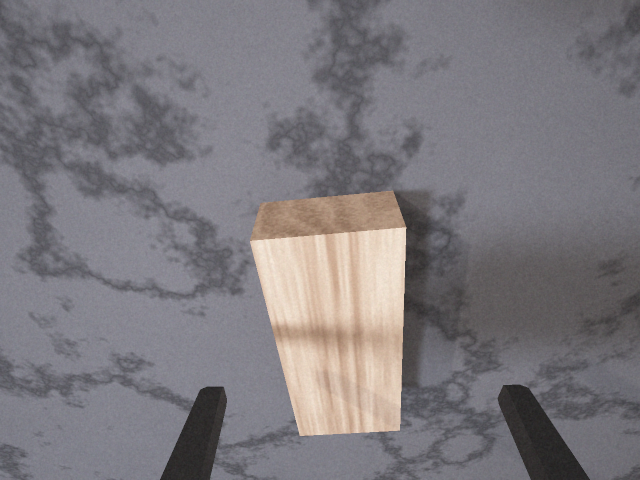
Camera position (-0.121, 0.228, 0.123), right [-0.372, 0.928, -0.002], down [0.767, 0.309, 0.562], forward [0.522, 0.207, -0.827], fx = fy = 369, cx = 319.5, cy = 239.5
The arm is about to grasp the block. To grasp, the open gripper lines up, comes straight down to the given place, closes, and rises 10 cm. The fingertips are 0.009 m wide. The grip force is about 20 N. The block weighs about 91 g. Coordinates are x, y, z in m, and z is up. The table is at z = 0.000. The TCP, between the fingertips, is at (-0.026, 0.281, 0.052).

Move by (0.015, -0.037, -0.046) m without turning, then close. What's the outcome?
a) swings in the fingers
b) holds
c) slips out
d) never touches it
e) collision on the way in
e

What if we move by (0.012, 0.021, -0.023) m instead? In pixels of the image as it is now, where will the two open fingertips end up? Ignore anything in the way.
(280, 368) and (501, 367)

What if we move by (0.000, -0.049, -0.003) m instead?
(68, 349) and (362, 347)

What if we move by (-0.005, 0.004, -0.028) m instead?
(254, 320) and (487, 319)
